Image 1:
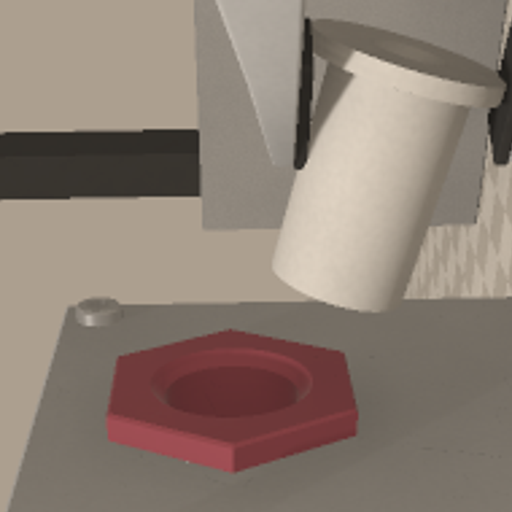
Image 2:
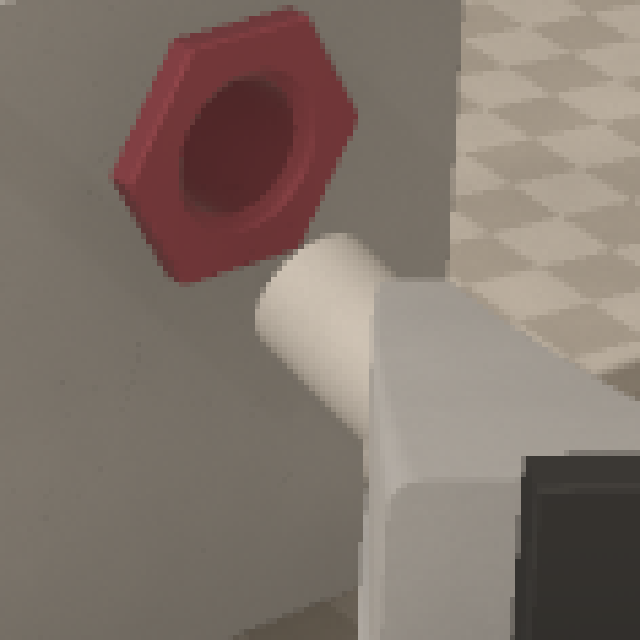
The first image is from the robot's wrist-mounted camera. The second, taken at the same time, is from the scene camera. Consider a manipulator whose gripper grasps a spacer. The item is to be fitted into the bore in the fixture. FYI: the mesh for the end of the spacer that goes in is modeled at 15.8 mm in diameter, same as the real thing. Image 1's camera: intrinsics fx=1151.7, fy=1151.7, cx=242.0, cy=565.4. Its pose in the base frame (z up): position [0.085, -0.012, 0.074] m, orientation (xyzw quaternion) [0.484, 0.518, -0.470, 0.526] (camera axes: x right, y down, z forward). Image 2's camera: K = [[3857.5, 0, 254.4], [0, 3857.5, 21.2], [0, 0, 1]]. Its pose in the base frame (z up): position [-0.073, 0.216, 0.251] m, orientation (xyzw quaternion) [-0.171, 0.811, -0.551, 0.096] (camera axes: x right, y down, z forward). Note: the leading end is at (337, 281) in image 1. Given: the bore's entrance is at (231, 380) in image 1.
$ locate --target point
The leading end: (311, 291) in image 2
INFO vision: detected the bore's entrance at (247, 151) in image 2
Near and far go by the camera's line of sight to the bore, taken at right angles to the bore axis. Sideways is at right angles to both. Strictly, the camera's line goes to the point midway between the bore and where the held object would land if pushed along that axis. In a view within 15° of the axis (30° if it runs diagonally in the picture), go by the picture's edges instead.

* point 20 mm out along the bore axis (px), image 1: (227, 216)
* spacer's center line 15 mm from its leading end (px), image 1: (377, 152)
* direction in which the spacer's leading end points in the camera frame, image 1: [-0.25, 0.80, 0.54]
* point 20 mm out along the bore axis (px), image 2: (362, 213)
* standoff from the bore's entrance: 12.3 mm
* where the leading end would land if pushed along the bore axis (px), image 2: (242, 252)
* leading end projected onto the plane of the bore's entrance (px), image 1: (334, 379)

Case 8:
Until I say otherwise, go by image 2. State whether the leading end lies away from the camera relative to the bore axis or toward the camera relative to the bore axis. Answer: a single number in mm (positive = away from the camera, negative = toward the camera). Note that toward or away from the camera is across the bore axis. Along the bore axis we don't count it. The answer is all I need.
7.1

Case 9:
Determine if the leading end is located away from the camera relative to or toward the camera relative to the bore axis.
away

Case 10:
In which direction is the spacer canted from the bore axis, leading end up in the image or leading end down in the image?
up

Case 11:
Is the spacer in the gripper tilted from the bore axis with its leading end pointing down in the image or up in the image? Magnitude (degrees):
13 deg up

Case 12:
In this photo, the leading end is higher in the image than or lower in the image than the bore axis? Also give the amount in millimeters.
10.3 mm lower

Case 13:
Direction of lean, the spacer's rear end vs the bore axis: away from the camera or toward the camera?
away

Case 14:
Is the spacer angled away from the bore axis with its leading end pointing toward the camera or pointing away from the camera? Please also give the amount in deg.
9 deg toward
